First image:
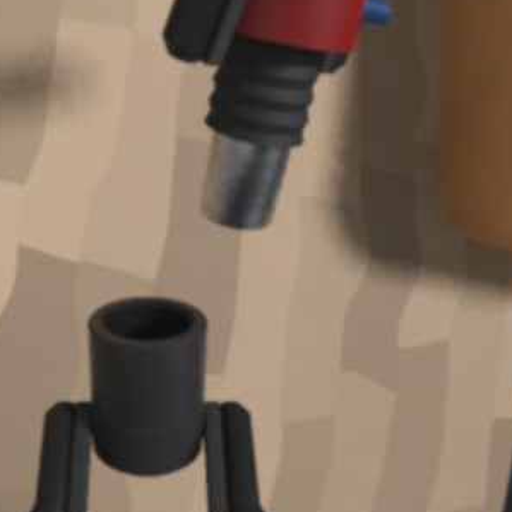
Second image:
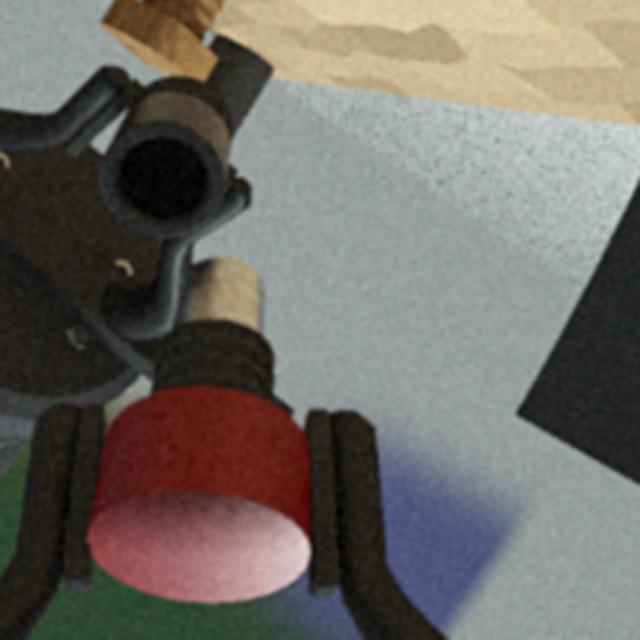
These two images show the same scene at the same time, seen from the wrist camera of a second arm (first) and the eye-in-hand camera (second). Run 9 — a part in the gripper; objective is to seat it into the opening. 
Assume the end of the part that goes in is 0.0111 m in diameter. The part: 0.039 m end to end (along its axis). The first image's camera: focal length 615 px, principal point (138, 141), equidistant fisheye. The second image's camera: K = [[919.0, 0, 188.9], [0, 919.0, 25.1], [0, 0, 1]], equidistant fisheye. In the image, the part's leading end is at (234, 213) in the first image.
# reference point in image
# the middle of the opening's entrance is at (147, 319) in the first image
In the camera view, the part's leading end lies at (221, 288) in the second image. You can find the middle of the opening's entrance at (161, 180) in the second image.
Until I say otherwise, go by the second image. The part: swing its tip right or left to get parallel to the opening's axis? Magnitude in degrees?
3° right
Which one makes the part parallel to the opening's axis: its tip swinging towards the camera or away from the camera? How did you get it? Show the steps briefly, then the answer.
If it were straight, the part would be seen about 29° from end-on
It's seen about 42° from end-on
Its rear end leans 42 - 29 = 13° away from the camera, so its tip points towards the camera
Answer: away
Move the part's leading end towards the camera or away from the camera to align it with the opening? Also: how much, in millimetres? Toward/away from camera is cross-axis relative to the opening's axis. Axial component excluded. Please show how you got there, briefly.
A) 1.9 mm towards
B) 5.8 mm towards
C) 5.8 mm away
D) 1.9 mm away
The second image: tip at (221, 288), opening at (161, 180)
The first image: tip at (234, 213), opening at (147, 319)
Let g be the gap along the axis, d the offset away from the second image's camera, and s the offset to the right in the second image
s ≈ 11.0 mm
In the second image it looks 10.6 mm out along the axis: 0.4 g + 0.91 d - 0.1 s = 10.6
In the first image it looks 14.9 mm out along the axis: 0.9 g - 0.37 d + 0.23 s = 14.9
Solving: g = 16.1 mm, d = 5.8 mm
Answer: B
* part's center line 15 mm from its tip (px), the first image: (257, 113)
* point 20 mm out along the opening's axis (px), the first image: (147, 189)
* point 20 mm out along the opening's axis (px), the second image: (140, 243)
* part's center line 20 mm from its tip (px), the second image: (211, 407)
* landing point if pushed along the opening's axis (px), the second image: (229, 233)
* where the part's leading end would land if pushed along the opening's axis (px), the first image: (230, 315)
